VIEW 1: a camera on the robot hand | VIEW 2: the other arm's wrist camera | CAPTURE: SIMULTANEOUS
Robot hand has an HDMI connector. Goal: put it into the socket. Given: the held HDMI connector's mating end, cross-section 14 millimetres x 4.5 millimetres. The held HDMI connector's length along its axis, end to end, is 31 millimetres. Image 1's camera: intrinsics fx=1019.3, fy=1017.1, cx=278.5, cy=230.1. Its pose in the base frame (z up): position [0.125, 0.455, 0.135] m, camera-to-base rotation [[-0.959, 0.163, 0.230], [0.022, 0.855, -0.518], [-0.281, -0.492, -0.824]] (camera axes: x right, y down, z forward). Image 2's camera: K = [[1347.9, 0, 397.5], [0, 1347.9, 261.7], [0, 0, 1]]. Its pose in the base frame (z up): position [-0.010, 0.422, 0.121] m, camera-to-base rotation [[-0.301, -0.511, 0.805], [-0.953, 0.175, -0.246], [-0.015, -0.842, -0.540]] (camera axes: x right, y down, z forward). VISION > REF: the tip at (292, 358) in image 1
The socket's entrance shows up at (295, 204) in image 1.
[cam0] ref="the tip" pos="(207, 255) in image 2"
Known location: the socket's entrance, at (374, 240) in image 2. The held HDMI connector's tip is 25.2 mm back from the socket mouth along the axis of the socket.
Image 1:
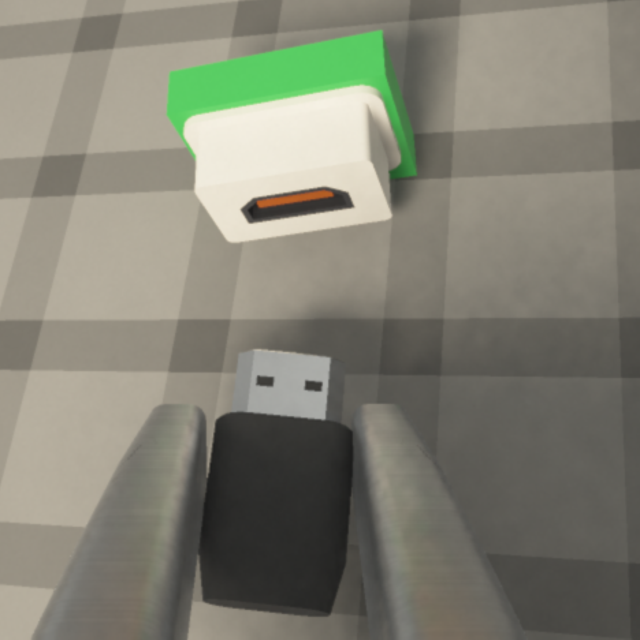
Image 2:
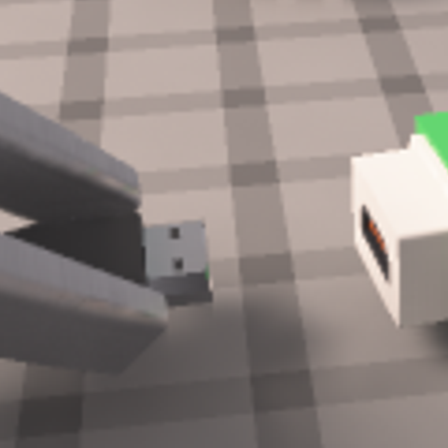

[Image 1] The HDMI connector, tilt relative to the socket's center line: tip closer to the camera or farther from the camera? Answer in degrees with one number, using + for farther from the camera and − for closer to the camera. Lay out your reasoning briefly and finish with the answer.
If it were straight, the HDMI connector would be seen about 66° from end-on
It's seen about 70° from end-on
Its tail end leans 70 - 66 = 4° farther from the camera, so its tip points closer to the camera
Answer: -4

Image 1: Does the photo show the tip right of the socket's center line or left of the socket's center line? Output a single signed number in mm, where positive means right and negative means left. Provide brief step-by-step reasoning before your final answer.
Tip at (292, 358), socket at (295, 204)
Gap along the axis ≈ 25.2 mm
Pushed straight in, it lands at (291, 196)
Its miss has a component of 4.0 px left
Scale that way ≈ 6.93 px/mm
Offset = 4.0 / 6.93 = 0.6 mm
Answer: -0.6

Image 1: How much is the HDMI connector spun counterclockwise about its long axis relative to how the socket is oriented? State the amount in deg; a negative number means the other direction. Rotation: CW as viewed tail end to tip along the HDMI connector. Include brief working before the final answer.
Across its tip, its midline runs from (239, 352) to (345, 363)
Matched to the socket, that would run from (241, 358) to (344, 357)
So it's rolled about 16° clockwise
Answer: -16

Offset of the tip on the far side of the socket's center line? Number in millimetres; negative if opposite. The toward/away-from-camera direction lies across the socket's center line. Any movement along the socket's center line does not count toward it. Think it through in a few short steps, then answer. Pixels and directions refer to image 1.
Image 1: tip at (292, 358), socket at (295, 204)
Image 2: tip at (207, 255), socket at (374, 240)
Let g be the gap along the axis, d the offset away from image 1's camera, and s the offset to the right in image 1
s ≈ -0.6 mm
In image 1 it looks 20.2 mm out along the axis: 0.84 g + 0.53 d = 20.2
In image 2 it looks -1.8 mm across the axis (down is positive): 0.67 d + 0.74 s = -1.8
Solving: g = 25.3 mm, d = -2.0 mm
Answer: -2.0

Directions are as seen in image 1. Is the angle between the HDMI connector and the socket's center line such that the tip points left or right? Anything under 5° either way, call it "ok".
right
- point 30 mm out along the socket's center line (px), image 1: (297, 398)
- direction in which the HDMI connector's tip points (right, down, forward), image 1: [0.10, -0.88, 0.46]
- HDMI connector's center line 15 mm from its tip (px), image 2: (103, 268)
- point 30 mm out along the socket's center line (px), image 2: (176, 273)
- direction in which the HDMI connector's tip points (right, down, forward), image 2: [0.99, -0.13, 0.11]
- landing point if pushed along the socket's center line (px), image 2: (374, 228)

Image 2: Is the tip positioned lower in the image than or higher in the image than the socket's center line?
higher

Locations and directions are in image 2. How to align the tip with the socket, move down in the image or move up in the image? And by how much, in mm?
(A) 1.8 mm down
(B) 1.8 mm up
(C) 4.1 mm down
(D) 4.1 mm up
A
